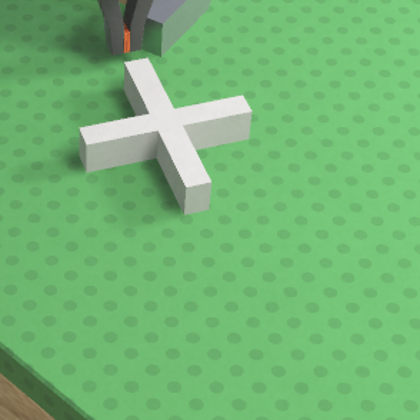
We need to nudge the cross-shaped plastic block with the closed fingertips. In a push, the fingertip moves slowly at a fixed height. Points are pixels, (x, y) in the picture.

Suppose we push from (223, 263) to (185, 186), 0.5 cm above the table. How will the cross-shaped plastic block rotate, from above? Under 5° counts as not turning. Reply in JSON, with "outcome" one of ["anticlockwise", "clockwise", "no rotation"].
{"outcome": "no rotation"}
